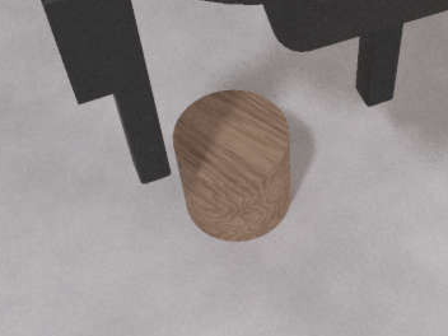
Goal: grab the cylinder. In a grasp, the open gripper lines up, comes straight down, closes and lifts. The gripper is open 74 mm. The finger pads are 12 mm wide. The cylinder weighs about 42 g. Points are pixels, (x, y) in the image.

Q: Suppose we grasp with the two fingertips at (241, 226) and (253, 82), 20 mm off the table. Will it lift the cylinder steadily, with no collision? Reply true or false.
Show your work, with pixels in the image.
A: Way in: clear.
The fingers overlap it by 24 mm from their tips.
Width at the pads: 44 mm
Once gripped, the pads press on it head-on.
Weight: about 42 g
Center of mass: (234, 167), 5 mm horizontally from the middle of where it's gripped
The pads can hold that.
Answer: true
